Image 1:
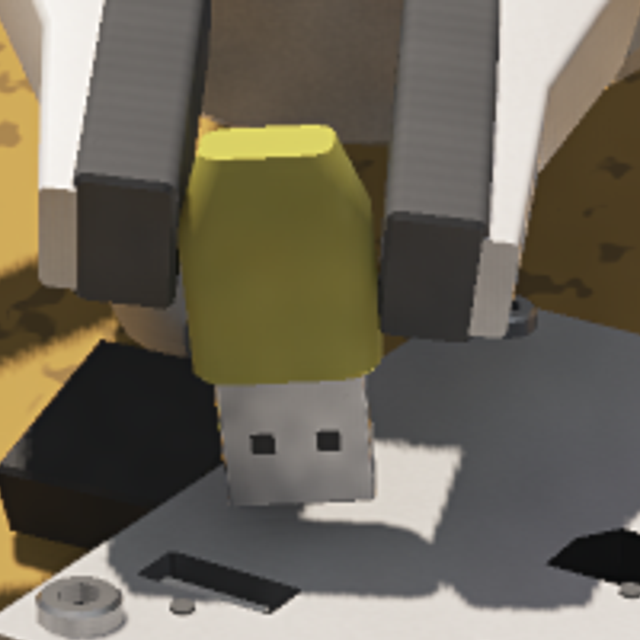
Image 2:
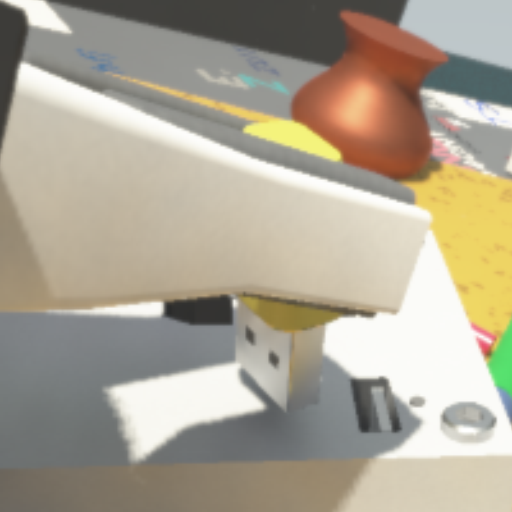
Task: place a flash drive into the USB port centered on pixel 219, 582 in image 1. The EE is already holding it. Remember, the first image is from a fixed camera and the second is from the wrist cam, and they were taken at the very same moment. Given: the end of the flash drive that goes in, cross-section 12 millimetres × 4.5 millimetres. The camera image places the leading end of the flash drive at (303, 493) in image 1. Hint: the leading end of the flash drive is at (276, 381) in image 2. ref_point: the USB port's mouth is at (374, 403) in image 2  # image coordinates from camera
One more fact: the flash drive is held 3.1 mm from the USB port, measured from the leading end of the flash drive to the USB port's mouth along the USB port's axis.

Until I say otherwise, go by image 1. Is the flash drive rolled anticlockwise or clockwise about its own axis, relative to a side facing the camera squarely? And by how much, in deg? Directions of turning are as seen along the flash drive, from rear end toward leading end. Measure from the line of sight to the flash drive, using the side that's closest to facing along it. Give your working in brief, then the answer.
Across its leading end, its midline runs from (230, 497) to (376, 489)
Square to the camera, that would run from (230, 500) to (376, 486)
So it's rolled about 5° clockwise
=> Clockwise, 5°
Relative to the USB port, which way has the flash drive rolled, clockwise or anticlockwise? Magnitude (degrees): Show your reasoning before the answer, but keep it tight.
Across its leading end, its midline runs from (230, 497) to (376, 489)
Matched to the USB port, that would run from (241, 481) to (366, 506)
So it's rolled about 29° anticlockwise
=> Anticlockwise, 29°
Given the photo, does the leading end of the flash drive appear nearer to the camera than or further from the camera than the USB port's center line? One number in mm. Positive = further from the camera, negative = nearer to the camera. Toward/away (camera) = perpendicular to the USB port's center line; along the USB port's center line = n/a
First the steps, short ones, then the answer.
Image 1: leading end at (303, 493), USB port at (219, 582)
Image 2: leading end at (276, 381), USB port at (374, 403)
Let g be the gap along the axis, d the offset away from image 1's camera, and s the offset to the right in image 1
s ≈ 6.8 mm
In image 1 it looks 7.3 mm out along the axis: 0.88 g + 0.47 d - 0.01 s = 7.3
In image 2 it looks 1.8 mm out along the axis: 0.84 g - 0.35 d + 0.41 s = 1.8
Solving: g = 3.0 mm, d = 10.0 mm
=> 10.0
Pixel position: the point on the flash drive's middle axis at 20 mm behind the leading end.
(279, 266)
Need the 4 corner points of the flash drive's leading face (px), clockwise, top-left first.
(232, 485), (377, 477), (376, 501), (228, 509)
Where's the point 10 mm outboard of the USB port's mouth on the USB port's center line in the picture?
(218, 469)
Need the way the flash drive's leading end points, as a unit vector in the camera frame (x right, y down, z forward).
[0.02, 0.85, 0.53]
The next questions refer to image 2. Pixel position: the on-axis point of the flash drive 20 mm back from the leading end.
(286, 232)
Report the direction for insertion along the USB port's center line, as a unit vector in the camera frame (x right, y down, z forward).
[-0.09, 0.83, 0.56]
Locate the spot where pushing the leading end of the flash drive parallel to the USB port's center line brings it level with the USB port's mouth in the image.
(276, 403)
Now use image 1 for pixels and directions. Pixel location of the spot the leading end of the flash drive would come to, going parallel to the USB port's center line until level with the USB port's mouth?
(303, 526)
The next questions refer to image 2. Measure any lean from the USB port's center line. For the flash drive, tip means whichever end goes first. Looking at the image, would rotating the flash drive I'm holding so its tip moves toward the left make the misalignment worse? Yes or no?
Yes
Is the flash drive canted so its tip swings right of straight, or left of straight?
Left
